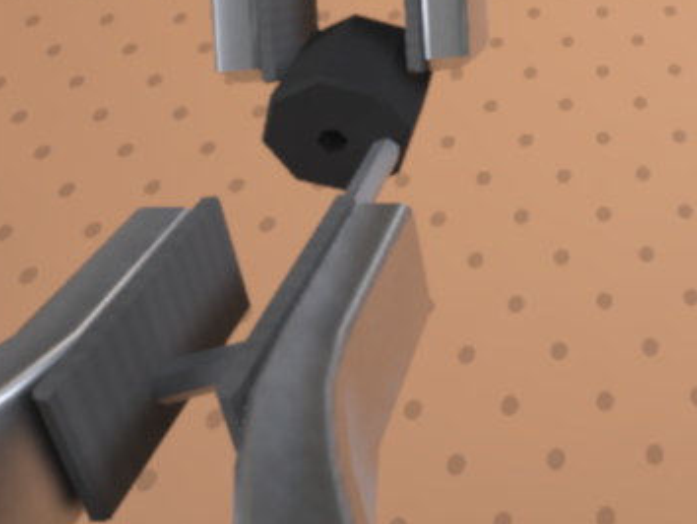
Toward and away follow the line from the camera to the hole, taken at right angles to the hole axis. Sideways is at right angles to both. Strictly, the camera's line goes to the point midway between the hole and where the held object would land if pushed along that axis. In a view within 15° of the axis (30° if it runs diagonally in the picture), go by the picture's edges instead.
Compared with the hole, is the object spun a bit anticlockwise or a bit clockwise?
anticlockwise
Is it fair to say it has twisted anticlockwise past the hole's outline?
Yes
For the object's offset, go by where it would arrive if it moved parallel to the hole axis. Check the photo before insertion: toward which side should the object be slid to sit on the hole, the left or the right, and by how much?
The left, 6.8 mm
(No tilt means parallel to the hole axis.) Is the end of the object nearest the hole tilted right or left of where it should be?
right
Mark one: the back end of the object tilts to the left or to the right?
left
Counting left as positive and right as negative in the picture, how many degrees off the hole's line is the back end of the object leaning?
5°
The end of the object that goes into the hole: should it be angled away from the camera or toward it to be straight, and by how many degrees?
Toward the camera, 4°
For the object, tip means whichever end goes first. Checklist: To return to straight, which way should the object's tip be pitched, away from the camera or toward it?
The tip should be pitched 4° toward the camera.
